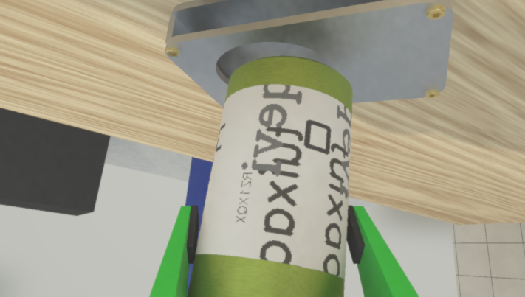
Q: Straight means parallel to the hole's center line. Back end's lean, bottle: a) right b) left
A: b
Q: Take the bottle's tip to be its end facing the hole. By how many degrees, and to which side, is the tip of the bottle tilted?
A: 3° to the right
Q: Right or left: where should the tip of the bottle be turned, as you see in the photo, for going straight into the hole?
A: left
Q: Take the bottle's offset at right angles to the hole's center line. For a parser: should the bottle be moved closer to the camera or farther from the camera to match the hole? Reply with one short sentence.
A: It should be moved farther from the camera.
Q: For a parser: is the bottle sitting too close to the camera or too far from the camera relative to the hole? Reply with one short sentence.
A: It is too close to the camera.
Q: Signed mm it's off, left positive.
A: -7.6 mm
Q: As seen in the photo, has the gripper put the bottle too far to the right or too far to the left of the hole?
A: It has put it too far to the right.
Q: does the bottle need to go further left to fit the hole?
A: yes
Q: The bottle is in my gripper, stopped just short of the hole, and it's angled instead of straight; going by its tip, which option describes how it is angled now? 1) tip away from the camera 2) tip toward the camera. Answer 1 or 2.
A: 1
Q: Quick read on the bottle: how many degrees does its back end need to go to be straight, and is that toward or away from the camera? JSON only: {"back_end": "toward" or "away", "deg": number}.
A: {"back_end": "away", "deg": 4}
